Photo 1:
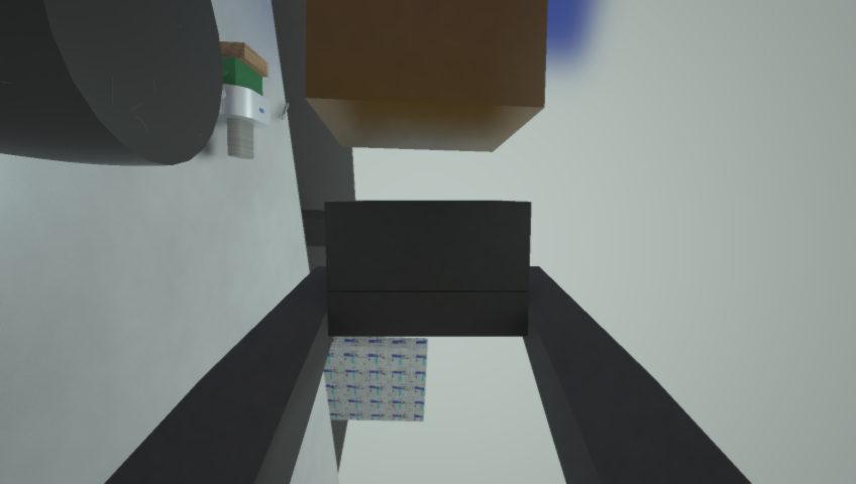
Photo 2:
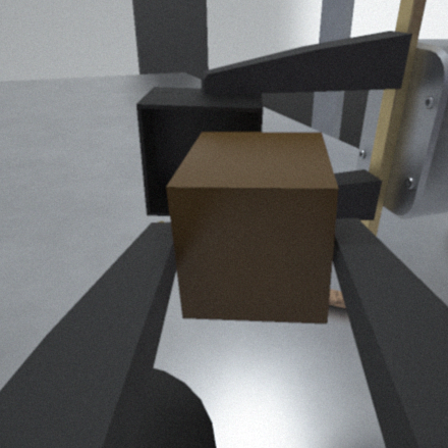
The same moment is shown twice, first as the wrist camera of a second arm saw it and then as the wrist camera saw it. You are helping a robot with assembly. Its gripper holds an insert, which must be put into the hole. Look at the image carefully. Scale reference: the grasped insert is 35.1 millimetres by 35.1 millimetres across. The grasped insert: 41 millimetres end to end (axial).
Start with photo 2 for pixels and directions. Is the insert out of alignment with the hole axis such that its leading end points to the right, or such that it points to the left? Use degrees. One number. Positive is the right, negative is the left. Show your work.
Leading end at [261, 187]
30 mm back along its center line: [255, 236]
If it were straight, that would be at [264, 238]
The difference has a component of 9.6 px to the left
At about 4.05 px/mm, that's 9.6 / 4.05 = 2.4 mm
Its tail end leans asin(2.4 / 30) = 5° that way, so its leading end points to the right
Final answer: 5

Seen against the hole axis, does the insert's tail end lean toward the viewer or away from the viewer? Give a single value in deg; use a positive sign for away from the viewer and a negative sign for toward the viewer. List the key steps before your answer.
If it were straight, the insert would be seen about 25° from end-on
It's seen about 24° from end-on
Its tail end leans 25 - 24 = 1° toward the viewer, so its leading end points away from the viewer
Final answer: -1

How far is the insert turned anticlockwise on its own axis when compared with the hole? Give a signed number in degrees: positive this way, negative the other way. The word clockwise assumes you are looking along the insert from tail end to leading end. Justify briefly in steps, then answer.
Across its leading end, its midline runs from [205, 186] to [318, 187]
Matched to the hole, that would run from [205, 183] to [318, 190]
So it's rolled about 3° anticlockwise
Final answer: 3
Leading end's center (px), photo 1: [421, 131]
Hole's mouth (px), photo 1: [427, 200]
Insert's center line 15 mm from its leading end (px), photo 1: [423, 51]
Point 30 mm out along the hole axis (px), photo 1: [427, 72]
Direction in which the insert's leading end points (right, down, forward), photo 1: [-0.02, 1.00, 0.03]
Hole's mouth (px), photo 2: [201, 165]
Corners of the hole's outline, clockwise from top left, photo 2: [140, 108], [258, 112], [254, 215], [149, 212]
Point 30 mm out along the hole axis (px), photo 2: [189, 206]
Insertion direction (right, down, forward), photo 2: [0.01, -0.47, 0.89]
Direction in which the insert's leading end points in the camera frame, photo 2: [0.09, -0.44, 0.89]
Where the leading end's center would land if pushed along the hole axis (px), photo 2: [260, 170]
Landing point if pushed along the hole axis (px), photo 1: [421, 201]

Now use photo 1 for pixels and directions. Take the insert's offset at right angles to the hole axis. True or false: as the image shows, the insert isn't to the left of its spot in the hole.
False

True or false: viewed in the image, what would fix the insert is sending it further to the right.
True

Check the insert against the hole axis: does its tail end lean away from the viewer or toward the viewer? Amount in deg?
Away, 4°

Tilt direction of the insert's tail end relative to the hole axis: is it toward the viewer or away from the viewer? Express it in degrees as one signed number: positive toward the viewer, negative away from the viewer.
-4
